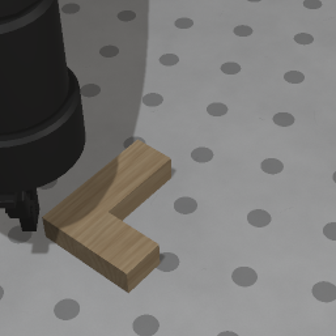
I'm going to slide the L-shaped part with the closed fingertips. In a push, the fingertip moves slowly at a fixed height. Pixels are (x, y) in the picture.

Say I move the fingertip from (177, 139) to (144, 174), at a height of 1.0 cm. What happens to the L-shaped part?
It slides along with almost no turn.
